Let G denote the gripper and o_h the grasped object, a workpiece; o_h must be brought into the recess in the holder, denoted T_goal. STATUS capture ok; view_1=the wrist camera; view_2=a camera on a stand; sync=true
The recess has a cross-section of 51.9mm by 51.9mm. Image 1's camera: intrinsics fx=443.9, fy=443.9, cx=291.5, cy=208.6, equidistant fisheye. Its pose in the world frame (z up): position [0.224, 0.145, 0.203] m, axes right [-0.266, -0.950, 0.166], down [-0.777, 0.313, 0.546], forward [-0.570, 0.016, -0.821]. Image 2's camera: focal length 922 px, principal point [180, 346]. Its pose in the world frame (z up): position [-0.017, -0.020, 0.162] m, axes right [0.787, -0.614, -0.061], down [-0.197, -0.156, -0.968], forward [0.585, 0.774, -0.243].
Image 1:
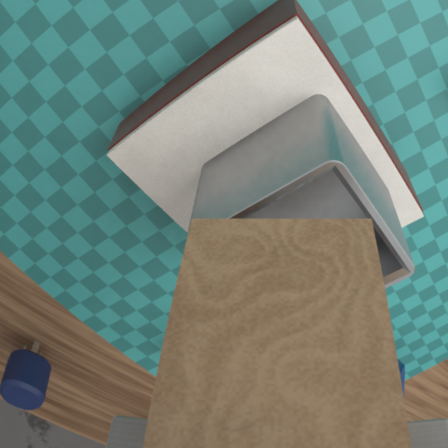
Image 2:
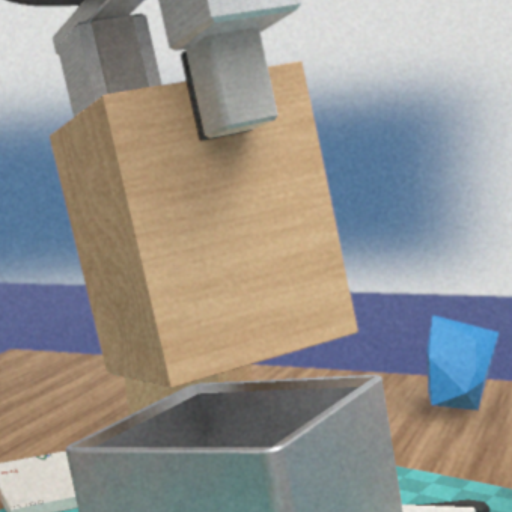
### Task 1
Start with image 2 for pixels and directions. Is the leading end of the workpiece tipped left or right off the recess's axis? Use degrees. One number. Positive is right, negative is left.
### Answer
2
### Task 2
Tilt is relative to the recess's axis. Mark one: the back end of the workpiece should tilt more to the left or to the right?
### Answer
right
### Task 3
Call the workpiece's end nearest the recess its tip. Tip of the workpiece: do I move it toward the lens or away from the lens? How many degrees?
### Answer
Away from the lens, 2°
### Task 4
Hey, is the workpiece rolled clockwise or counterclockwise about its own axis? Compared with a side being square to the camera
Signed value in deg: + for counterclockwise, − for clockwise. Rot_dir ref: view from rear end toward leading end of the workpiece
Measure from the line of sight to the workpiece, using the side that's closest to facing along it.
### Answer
23
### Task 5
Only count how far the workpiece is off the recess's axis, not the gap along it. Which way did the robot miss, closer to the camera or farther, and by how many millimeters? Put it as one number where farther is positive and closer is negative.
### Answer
+9.6 mm
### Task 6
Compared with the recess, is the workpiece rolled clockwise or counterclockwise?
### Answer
clockwise
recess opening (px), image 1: [305, 261]
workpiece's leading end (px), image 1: [282, 278]
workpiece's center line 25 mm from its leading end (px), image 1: [281, 346]
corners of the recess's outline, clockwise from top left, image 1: [197, 248], [332, 173], [404, 271], [285, 325]
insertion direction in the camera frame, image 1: [-0.04, -0.62, 0.78]
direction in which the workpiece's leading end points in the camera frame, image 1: [0.00, -0.64, 0.77]
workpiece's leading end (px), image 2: [224, 354]
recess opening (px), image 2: [226, 411]
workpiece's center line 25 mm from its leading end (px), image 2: [203, 259]
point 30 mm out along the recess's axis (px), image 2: [204, 293]
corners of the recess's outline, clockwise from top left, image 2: [82, 444], [197, 386], [364, 379], [267, 444]
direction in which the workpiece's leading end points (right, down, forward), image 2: [0.22, 0.97, 0.13]
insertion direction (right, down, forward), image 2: [0.19, 0.97, 0.16]
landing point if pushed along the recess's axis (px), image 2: [233, 401]
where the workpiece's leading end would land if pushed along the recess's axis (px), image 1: [281, 250]
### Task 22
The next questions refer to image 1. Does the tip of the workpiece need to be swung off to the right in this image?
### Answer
No.
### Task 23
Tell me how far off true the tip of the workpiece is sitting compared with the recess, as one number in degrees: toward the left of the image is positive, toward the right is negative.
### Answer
-2°
